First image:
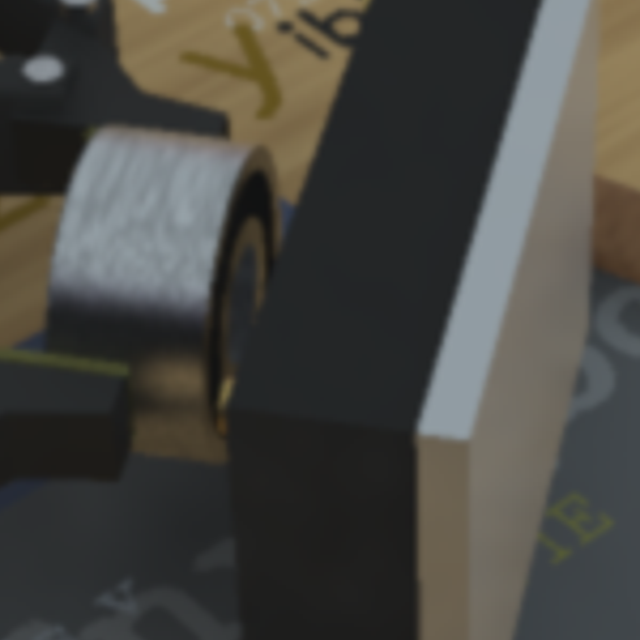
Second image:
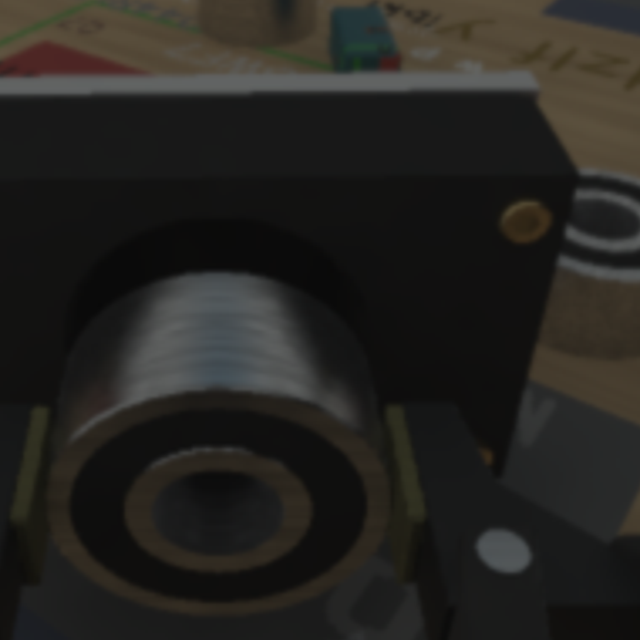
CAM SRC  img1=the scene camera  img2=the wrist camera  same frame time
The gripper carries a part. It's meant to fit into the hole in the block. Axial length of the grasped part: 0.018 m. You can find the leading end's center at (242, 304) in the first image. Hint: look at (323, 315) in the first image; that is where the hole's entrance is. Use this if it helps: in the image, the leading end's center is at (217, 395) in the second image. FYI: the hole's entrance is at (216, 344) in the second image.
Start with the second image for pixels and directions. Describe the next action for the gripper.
It's lined up and straight, so slide it straight in.
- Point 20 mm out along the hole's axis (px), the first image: (152, 292)
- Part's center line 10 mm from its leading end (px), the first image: (157, 293)
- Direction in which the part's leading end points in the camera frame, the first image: [0.99, 0.14, -0.08]
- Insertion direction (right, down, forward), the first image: [0.99, 0.14, -0.08]
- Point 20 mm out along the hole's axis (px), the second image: (217, 462)
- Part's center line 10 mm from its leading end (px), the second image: (217, 458)
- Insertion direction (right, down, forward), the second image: [0.01, -0.60, 0.80]
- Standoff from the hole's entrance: 9.4 mm
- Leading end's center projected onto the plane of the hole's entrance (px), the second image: (216, 344)
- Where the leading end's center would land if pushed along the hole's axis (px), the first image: (323, 315)
